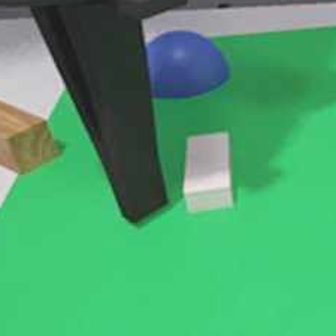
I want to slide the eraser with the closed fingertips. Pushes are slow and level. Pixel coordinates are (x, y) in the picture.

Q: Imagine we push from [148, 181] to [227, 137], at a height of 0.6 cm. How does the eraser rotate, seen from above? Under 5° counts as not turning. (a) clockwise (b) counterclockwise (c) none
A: a
